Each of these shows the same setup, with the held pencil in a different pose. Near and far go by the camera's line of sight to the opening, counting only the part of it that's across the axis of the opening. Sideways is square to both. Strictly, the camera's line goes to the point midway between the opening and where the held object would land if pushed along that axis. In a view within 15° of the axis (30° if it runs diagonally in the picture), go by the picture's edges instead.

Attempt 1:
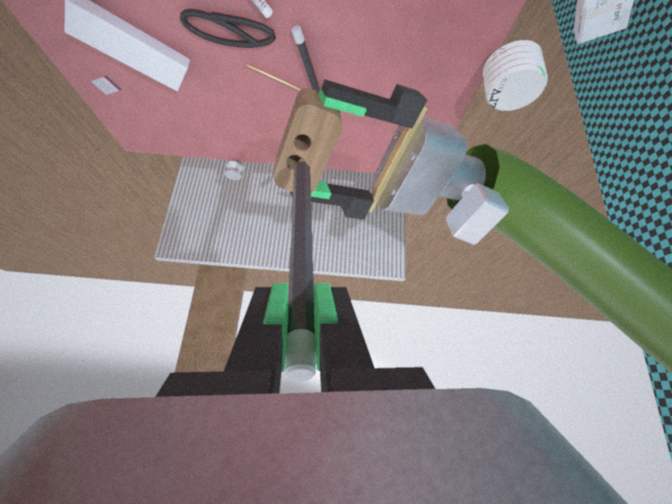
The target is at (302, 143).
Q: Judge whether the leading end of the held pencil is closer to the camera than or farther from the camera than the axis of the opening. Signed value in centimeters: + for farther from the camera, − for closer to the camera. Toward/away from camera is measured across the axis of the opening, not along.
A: 0.01

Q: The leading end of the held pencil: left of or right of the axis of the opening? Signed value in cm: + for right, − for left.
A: -0.02

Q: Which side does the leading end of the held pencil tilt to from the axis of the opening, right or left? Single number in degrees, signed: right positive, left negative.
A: 0.0

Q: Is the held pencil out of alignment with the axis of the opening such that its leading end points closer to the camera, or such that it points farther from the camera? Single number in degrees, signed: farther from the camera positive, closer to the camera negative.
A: -0.1
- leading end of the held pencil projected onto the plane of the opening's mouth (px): (302, 143)

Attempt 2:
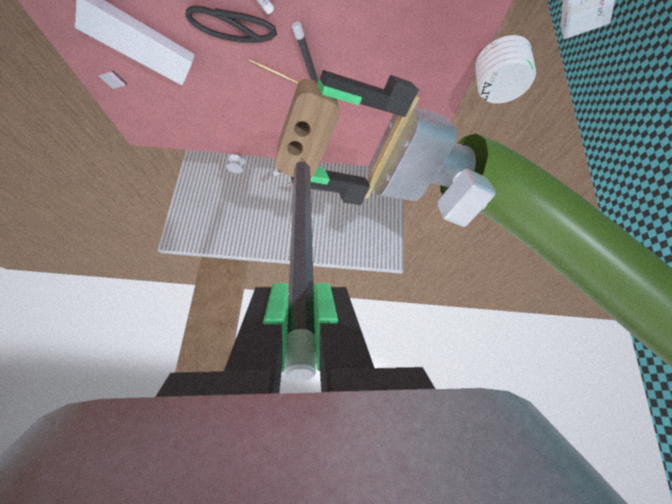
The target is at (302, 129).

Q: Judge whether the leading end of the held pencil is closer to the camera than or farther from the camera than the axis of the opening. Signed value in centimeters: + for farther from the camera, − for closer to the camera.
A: 0.00

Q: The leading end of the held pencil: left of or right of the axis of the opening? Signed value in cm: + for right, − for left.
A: 0.00

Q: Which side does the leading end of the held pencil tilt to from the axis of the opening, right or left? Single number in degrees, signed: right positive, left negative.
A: 0.0

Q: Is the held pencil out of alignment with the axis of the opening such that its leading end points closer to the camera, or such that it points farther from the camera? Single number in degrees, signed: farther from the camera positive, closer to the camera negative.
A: 0.0
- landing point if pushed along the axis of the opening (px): (302, 129)

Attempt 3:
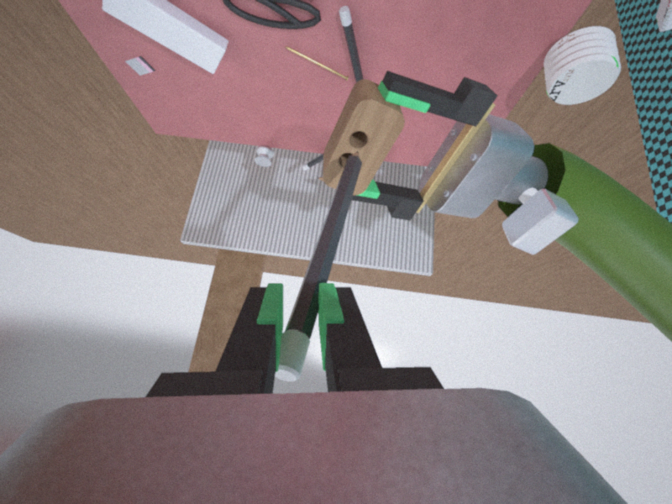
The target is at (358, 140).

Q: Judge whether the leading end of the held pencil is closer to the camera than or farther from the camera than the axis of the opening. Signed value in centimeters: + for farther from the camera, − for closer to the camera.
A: 0.23

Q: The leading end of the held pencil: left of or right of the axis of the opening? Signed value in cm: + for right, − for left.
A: -0.15

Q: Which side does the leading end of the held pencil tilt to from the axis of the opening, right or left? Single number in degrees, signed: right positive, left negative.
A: 12.3
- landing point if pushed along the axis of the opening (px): (356, 144)

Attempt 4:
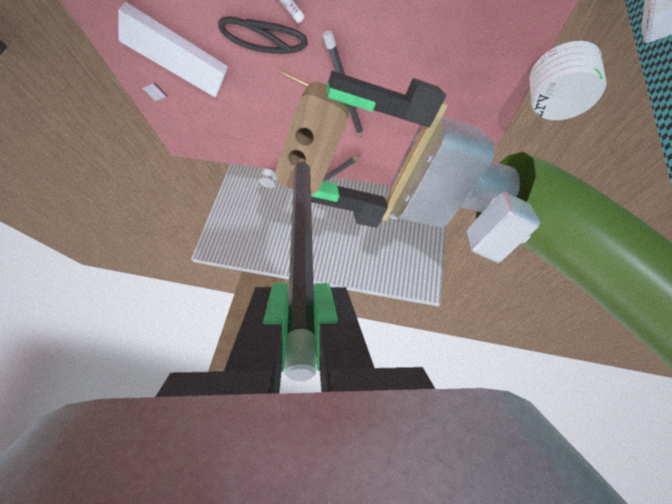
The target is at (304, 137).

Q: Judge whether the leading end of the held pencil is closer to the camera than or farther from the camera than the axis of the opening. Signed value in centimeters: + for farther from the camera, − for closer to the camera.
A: 0.87

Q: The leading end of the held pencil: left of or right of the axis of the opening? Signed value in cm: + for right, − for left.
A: 0.40

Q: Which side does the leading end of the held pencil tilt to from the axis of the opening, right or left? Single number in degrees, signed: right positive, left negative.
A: -9.8
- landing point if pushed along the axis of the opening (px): (305, 151)
